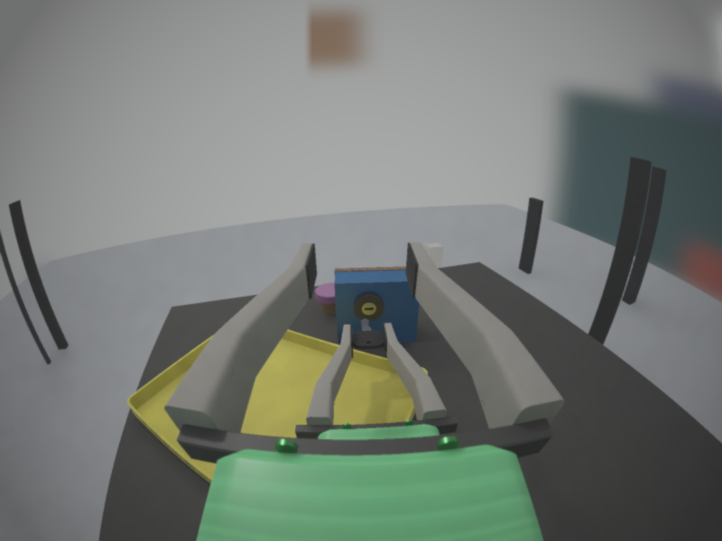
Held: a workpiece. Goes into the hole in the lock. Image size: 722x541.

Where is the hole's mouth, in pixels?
(369, 308)

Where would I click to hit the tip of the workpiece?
(365, 319)

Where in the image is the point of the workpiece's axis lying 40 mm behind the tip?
(368, 341)

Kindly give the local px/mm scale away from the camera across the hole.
0.9

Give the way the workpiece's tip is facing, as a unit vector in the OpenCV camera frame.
[-0.05, -0.31, 0.95]

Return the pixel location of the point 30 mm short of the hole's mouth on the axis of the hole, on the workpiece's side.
(371, 325)

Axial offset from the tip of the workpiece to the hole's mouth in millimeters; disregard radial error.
19.5 mm

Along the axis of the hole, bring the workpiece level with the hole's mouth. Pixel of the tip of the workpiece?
(364, 308)

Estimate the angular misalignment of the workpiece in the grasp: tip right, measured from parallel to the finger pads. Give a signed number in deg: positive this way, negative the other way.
-1

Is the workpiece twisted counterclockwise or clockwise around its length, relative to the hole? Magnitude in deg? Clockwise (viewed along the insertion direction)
Can't tell exactly from this view: probably between 26° clockwise and 8° counterclockwise. I'd look again from closer, or from another side.

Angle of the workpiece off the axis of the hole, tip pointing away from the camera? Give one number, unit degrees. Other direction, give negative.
7

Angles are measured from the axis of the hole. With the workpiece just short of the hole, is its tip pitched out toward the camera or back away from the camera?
Back away from the camera

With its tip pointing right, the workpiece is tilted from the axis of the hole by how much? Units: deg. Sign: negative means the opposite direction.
-1
